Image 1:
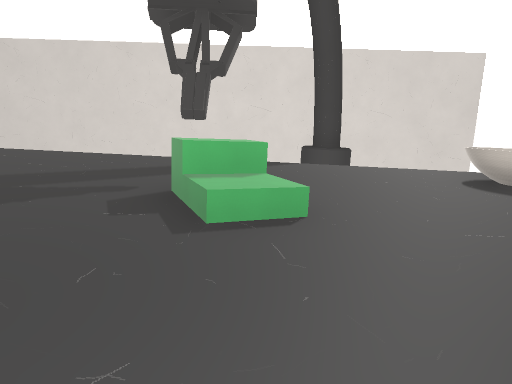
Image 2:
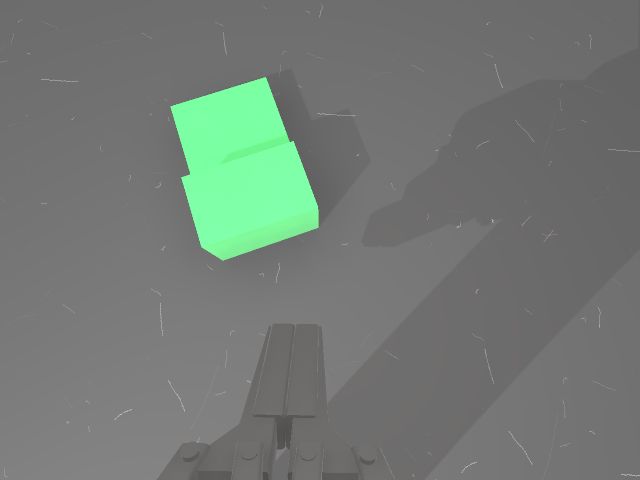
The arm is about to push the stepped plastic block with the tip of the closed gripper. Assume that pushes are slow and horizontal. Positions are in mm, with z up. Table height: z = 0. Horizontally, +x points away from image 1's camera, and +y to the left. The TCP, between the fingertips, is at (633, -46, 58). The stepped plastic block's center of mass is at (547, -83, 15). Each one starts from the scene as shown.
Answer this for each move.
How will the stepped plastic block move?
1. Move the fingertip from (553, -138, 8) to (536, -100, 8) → It slides, and turns clockwise by about 20° (seen from above).
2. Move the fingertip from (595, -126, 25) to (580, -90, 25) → It slides, and turns counterclockwise by about 15° (seen from above).
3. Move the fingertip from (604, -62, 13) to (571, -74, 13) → It slides along with almost no turn.
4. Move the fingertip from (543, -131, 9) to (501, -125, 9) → It slides, and turns clockwise by about 15° (seen from above).
